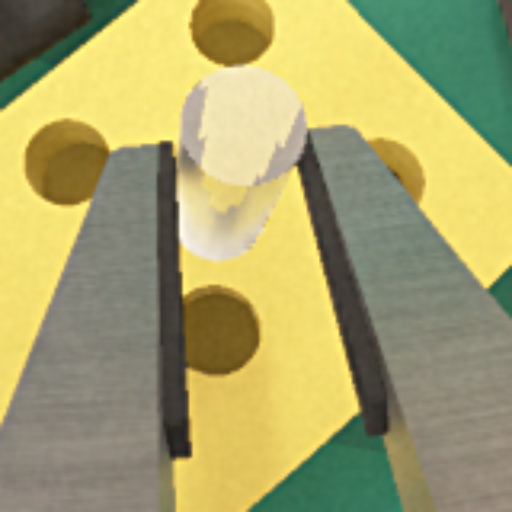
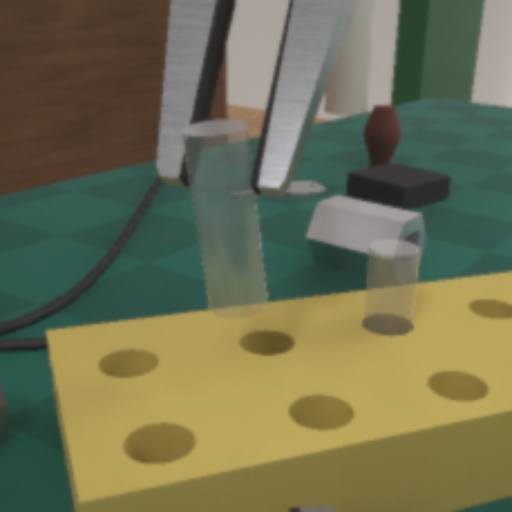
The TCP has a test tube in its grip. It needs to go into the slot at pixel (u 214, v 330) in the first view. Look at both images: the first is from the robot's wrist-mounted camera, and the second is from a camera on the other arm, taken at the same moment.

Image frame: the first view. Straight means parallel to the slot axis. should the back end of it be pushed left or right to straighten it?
left
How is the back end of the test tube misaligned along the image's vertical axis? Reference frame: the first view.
Tilted up
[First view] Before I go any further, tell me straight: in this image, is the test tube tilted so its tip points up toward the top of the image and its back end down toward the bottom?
No
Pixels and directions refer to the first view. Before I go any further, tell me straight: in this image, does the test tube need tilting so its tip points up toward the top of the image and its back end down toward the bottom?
Yes
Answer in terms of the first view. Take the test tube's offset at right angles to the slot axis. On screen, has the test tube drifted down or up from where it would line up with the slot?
Up
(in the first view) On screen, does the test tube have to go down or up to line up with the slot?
Down
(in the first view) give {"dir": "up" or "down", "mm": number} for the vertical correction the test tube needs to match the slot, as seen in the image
{"dir": "down", "mm": 15}
